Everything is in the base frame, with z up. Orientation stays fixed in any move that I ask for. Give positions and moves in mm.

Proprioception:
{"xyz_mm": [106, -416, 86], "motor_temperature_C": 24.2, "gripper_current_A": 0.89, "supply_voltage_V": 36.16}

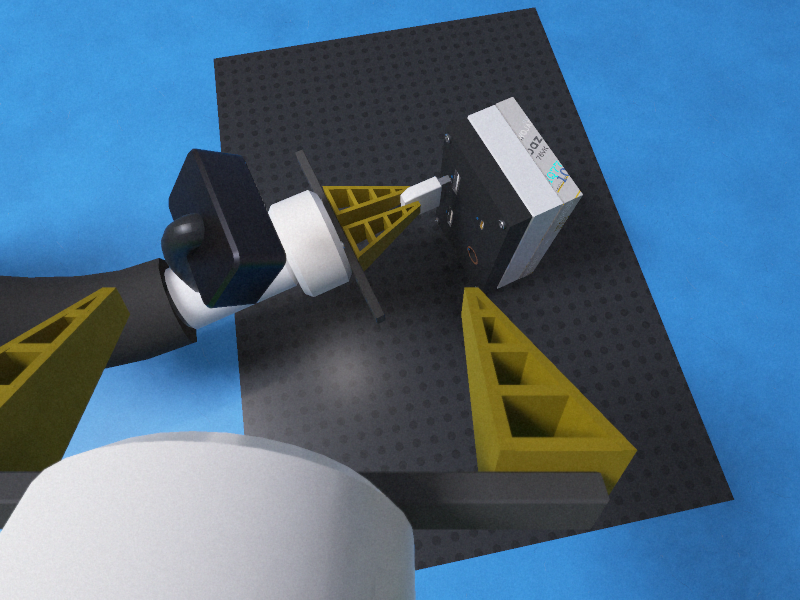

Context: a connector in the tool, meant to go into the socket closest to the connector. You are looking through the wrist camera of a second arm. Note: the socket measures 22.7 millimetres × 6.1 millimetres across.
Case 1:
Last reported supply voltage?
36.16 V
